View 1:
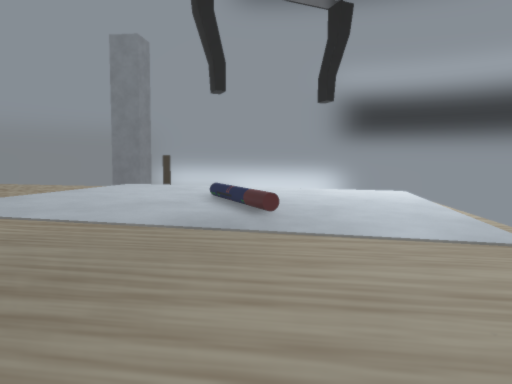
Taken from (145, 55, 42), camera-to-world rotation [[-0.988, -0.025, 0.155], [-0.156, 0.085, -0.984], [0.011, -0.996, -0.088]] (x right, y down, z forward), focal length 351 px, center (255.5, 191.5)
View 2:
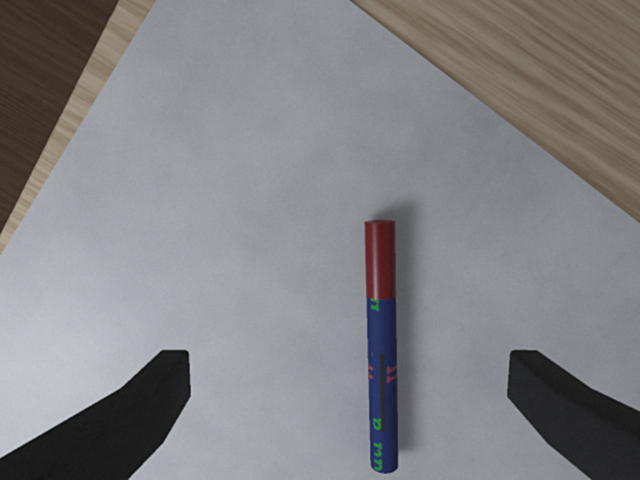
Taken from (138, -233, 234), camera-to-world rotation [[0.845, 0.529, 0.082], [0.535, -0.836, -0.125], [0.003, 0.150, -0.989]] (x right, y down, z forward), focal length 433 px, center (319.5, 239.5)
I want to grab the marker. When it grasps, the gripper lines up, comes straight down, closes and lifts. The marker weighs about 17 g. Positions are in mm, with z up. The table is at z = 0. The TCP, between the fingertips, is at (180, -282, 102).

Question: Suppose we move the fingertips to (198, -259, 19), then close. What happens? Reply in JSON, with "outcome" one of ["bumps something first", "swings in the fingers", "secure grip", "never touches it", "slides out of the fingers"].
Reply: {"outcome": "never touches it"}

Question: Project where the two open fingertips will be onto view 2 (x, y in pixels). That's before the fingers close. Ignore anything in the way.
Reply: (289, 281) and (491, 281)

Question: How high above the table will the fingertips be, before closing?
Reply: 19 mm

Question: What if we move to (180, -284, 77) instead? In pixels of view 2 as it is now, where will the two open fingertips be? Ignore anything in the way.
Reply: (205, 350) and (475, 350)

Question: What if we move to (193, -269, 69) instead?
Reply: (258, 328) and (516, 328)

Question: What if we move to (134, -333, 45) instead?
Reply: (83, 355) and (307, 355)

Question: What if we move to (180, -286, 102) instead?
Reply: (183, 385) and (500, 385)

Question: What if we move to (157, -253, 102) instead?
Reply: (170, 264) and (501, 265)

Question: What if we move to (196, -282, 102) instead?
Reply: (233, 399) and (548, 399)

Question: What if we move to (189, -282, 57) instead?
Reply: (240, 337) and (480, 337)

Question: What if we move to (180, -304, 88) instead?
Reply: (171, 405) and (455, 405)
